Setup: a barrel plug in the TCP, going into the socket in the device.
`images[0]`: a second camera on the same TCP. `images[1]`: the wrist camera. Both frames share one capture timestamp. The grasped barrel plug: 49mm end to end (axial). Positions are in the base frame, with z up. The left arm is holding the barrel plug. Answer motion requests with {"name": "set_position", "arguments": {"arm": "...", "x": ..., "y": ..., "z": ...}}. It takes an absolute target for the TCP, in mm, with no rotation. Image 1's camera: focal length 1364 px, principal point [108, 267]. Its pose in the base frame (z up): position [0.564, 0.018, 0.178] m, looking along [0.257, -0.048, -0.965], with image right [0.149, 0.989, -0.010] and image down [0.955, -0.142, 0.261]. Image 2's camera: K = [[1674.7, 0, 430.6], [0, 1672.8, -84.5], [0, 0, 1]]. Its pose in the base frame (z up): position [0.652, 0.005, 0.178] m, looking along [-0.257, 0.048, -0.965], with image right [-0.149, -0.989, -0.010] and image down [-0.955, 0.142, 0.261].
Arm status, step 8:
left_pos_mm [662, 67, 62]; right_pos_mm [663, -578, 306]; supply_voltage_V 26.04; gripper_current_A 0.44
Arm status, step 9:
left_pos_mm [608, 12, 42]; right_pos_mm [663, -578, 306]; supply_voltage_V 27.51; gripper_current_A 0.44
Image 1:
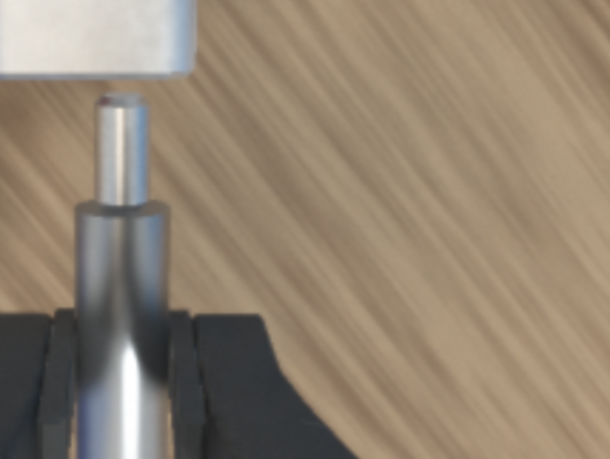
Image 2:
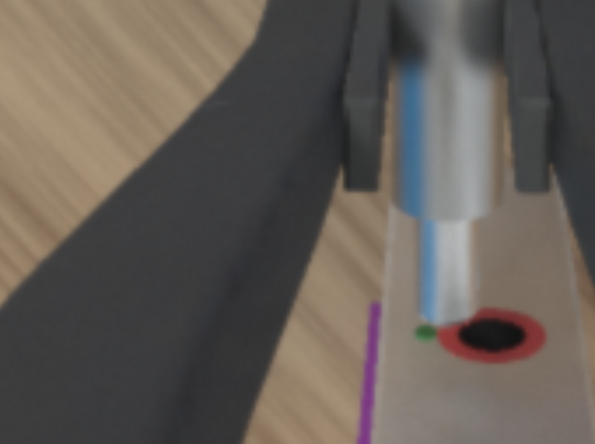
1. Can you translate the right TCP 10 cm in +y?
{"name": "set_position", "arguments": {"arm": "right", "x": 663, "y": -478, "z": 306}}
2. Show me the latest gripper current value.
0.44 A
